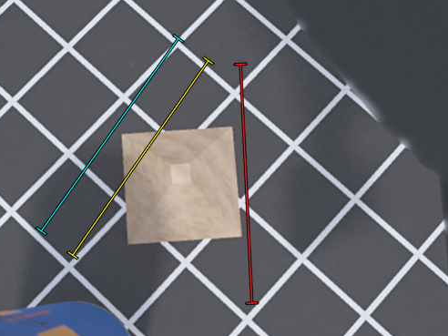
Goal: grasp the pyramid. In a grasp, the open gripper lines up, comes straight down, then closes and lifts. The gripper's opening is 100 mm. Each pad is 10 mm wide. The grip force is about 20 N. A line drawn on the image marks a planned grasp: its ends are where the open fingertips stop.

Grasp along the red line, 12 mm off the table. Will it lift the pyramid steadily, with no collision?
No.
